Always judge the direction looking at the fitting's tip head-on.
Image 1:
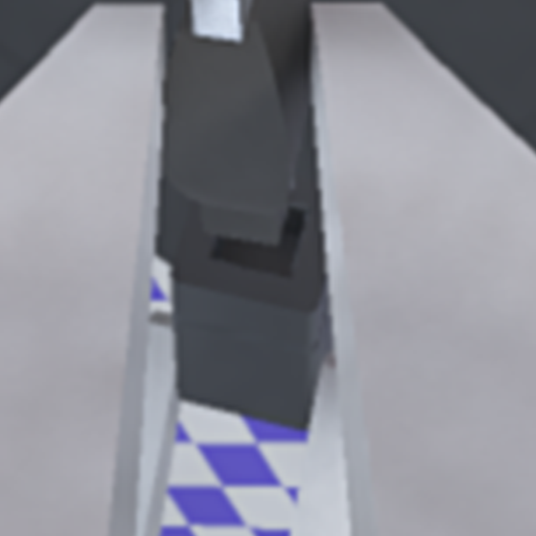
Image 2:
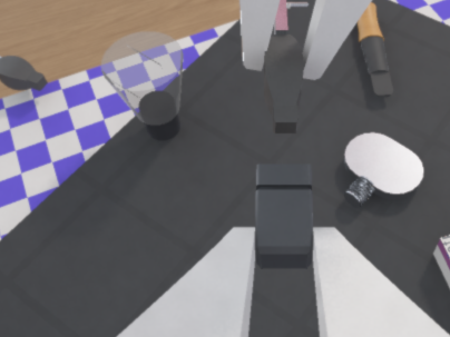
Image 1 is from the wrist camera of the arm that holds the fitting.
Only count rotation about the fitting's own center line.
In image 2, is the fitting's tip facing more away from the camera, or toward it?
Toward
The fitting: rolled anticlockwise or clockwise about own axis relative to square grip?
Anticlockwise
